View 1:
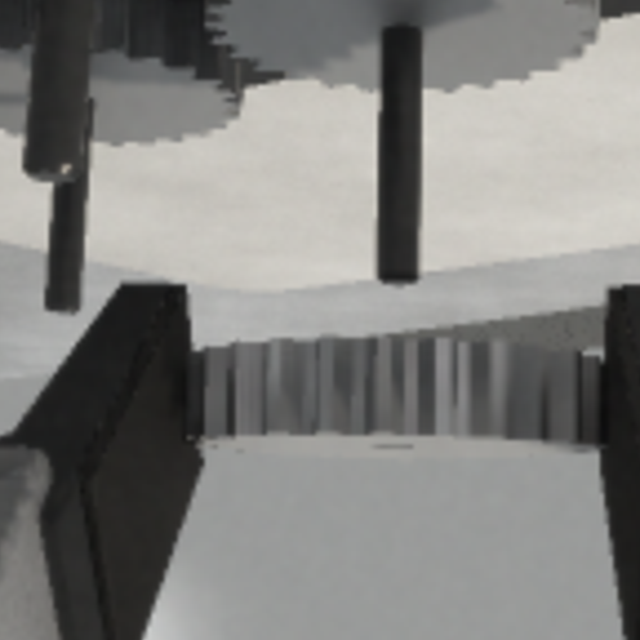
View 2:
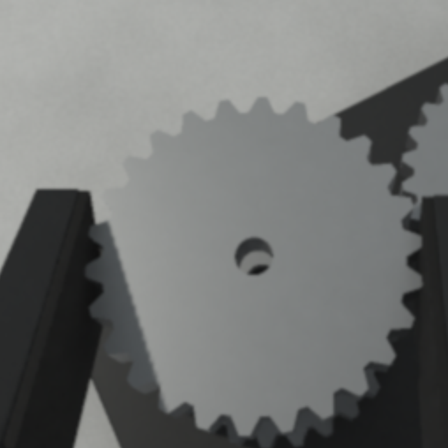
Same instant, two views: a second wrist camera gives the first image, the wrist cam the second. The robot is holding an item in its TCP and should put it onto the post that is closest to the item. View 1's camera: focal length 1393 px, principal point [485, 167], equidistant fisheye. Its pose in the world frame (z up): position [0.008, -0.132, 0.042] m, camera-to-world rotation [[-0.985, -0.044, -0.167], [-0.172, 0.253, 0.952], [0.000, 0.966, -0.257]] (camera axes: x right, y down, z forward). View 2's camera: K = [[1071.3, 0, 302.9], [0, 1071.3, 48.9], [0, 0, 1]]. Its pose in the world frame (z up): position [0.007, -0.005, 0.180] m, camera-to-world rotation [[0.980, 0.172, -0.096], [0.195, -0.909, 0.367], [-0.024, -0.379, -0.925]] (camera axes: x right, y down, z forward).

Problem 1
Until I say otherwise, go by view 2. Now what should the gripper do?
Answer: It's lined up and straight, so guide it straight on.
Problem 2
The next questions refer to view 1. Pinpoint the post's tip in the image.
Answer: [398, 282]
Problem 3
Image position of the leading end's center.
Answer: [396, 364]
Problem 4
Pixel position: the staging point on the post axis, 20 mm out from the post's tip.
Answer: [396, 461]
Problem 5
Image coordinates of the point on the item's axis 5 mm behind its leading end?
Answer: [396, 409]
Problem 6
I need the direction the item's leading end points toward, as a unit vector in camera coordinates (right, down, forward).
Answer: [0.00, -0.97, 0.26]
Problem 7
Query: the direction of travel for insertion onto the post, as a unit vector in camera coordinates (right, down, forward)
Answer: [0.00, -0.97, 0.26]
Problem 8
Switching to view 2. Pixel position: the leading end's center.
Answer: [257, 269]
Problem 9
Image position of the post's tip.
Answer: [261, 279]
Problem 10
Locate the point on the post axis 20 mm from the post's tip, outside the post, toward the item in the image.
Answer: [252, 253]
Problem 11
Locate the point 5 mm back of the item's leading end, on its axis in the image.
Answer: [255, 262]
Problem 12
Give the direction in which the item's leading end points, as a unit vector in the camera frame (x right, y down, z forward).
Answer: [0.02, 0.38, 0.93]
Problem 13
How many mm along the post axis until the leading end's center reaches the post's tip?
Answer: 9.3 mm
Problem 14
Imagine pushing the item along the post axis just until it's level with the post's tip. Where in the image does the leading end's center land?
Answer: [261, 280]
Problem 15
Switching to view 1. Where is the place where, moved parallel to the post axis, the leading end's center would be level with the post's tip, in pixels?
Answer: [397, 282]
